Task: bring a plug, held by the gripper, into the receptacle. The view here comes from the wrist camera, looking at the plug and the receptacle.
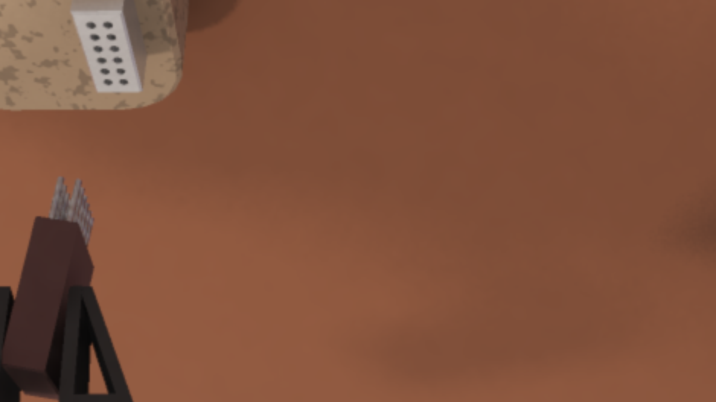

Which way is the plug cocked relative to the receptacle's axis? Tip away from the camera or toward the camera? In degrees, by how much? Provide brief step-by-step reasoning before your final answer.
Tip at [76, 198]
20 mm back along its center line: [46, 327]
If it were straight, that would be at [59, 321]
The difference has a component of 9.5 px away from the camera
At about 3.01 px/mm, that's 9.5 / 3.01 = 3.2 mm
Its tail end leans asin(3.2 / 20) = 9° that way, so its tip points toward the camera
Answer: 9 degrees toward
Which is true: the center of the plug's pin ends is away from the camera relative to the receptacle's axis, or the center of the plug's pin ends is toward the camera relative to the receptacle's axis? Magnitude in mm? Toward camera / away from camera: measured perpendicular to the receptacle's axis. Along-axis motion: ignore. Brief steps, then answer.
Tip at [76, 198], receptacle at [108, 55]
Gap along the axis ≈ 24.8 mm
Pushed straight in, it lands at [96, 64]
Its miss has a component of 11.4 px away from the camera
Scale that way ≈ 4.28 px/mm
Offset = 11.4 / 4.28 = 2.7 mm
Answer: 2.7 mm away
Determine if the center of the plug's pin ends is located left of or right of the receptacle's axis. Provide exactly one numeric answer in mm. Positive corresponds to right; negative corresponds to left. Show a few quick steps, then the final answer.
Tip at [76, 198], receptacle at [108, 55]
Gap along the axis ≈ 24.8 mm
Pushed straight in, it lands at [96, 64]
Its miss has a component of 10.6 px left
Scale that way ≈ 6.53 px/mm
Offset = 10.6 / 6.53 = 1.6 mm
Answer: -1.6
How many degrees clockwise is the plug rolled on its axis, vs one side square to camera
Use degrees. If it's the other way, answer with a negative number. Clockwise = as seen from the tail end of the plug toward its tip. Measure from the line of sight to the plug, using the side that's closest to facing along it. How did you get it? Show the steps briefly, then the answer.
Across its tip, its midline runs from [64, 197] to [88, 200]
Square to the camera, that would run from [64, 195] to [88, 202]
So it's rolled about 14° counterclockwise
Answer: -14
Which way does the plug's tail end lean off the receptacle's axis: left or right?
Left
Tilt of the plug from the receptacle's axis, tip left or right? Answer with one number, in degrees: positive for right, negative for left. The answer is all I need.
5
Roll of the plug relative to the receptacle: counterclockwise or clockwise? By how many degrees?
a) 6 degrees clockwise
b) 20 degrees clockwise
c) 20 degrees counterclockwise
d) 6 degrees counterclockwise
a
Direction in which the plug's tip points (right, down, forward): [0.17, -0.95, 0.27]
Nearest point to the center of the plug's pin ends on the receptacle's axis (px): [89, 191]
